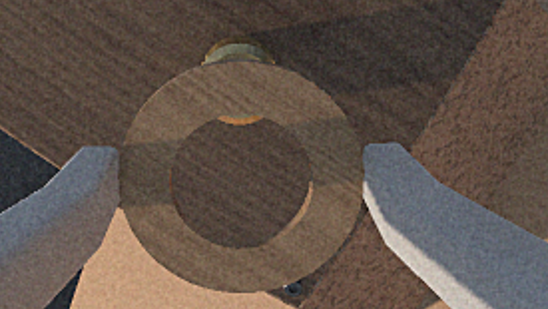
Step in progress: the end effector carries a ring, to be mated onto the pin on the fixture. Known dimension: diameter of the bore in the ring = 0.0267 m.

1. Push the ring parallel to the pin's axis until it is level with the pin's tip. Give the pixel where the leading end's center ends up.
[240, 125]
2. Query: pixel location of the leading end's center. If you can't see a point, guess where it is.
[241, 176]
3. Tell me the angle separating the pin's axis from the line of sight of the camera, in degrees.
10 degrees
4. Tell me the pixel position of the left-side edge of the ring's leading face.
[121, 175]
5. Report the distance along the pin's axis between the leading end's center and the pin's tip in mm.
Can't tell exactly when looking along the axis: about 36 to 55 mm. A side view would help.
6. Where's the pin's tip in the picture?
[239, 85]
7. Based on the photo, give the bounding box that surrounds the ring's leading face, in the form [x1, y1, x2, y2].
[121, 58, 360, 283]
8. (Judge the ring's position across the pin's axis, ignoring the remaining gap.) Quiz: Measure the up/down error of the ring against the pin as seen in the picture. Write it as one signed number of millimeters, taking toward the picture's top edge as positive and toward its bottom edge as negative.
-10 mm
